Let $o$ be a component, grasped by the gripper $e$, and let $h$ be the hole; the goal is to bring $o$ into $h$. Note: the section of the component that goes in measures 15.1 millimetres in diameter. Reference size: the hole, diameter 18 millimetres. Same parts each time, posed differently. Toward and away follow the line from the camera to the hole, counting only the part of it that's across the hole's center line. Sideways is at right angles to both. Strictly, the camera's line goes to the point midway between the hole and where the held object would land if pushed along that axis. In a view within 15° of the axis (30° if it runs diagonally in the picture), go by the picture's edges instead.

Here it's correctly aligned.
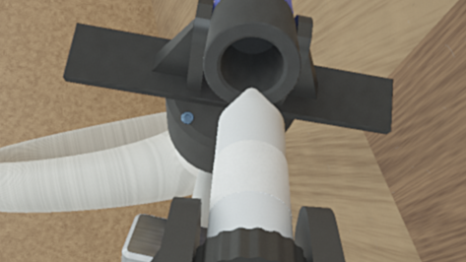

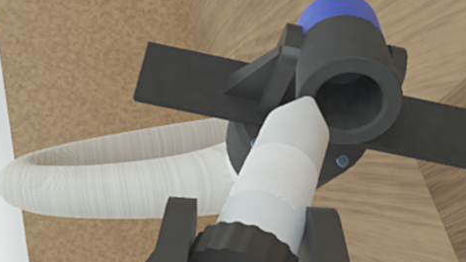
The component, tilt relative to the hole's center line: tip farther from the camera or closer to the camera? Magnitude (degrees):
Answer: 3 degrees farther
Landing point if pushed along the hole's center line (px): [307, 95]

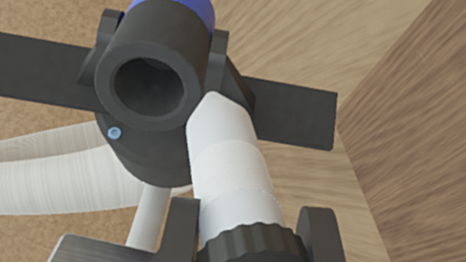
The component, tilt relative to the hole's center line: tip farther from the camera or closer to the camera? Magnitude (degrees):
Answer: 5 degrees farther
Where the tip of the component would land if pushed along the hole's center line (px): [212, 96]

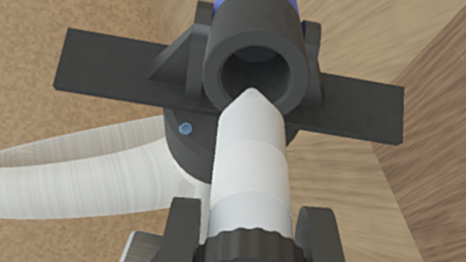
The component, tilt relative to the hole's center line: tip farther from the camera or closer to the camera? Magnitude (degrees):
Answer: 0 degrees
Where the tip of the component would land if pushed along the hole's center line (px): [251, 90]

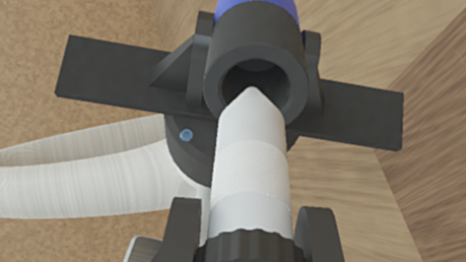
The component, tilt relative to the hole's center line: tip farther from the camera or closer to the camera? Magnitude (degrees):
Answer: 0 degrees
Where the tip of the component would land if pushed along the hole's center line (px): [252, 91]

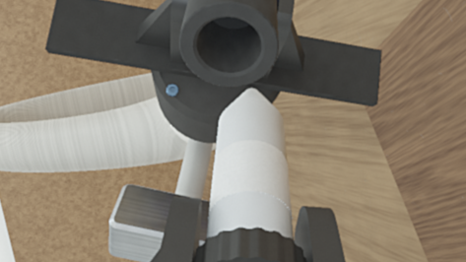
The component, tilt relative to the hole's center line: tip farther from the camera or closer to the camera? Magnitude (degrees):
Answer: 6 degrees farther
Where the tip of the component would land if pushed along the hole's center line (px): [252, 59]

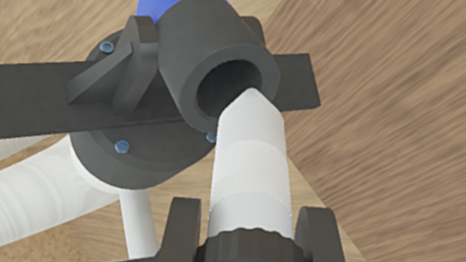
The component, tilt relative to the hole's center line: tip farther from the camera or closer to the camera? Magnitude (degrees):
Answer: 17 degrees farther
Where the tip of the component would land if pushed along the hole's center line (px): [250, 92]

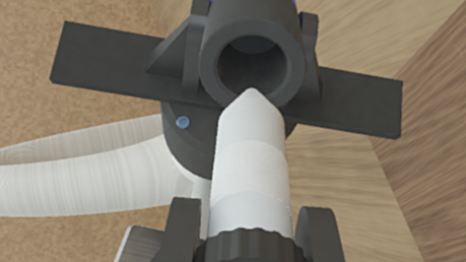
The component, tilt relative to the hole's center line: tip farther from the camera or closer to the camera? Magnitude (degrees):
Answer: 0 degrees
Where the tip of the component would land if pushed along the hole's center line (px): [251, 89]
